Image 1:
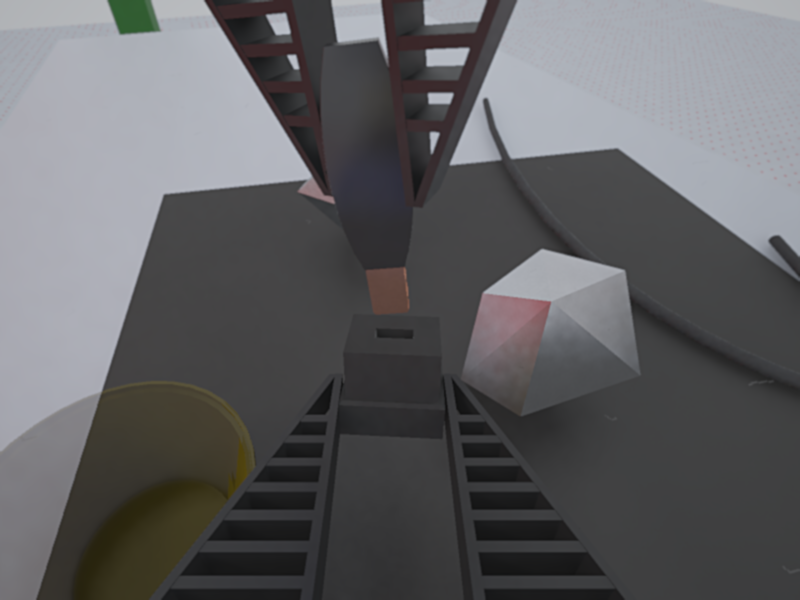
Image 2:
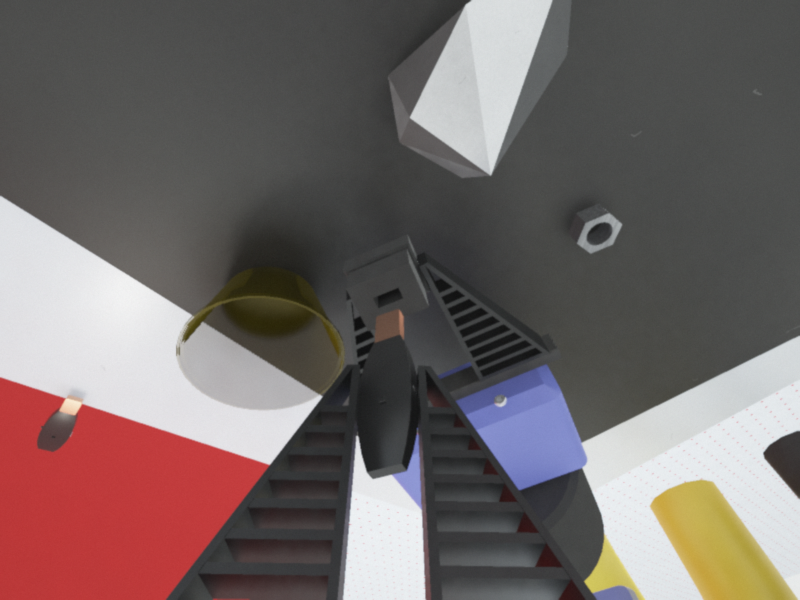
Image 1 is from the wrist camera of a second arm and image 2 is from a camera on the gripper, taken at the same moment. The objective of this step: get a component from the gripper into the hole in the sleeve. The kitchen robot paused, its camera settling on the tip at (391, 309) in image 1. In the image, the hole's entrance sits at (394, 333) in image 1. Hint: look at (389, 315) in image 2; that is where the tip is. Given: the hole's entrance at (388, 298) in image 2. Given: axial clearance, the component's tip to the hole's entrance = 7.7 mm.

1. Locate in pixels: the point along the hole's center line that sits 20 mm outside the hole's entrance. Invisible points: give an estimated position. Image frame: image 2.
(389, 328)
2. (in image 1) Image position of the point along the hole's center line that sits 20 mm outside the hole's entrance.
(395, 255)
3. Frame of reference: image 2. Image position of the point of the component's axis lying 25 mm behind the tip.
(388, 375)
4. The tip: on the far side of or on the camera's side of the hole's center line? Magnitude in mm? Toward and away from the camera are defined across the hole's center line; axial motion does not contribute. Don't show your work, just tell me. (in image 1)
2.2 mm to the camera's side
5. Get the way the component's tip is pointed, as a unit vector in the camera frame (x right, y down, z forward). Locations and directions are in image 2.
[0.01, -0.61, 0.80]
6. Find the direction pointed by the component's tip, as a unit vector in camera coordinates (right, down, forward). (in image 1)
[0.11, 0.78, 0.61]
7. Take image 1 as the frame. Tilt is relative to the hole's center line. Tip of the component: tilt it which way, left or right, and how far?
7.0° to the left
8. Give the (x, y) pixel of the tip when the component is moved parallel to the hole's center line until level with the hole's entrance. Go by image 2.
(389, 304)
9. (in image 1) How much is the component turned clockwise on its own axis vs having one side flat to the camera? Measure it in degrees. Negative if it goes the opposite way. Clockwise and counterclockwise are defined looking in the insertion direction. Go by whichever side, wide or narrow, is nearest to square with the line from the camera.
7.5
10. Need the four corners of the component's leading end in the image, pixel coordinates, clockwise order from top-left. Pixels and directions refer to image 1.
(376, 306), (407, 304), (407, 312), (375, 314)
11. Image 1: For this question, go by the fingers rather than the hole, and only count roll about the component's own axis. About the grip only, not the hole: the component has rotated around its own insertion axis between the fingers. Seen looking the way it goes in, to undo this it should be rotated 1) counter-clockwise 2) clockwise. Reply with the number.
2
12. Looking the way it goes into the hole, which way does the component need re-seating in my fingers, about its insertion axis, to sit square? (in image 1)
Clockwise
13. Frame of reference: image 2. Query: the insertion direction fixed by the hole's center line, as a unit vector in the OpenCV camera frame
[-0.03, -0.43, 0.90]
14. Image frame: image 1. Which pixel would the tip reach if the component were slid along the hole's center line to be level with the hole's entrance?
(391, 338)
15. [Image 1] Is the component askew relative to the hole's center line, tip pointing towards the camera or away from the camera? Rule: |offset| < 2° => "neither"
away
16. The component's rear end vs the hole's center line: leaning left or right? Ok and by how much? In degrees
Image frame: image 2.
2.3° left
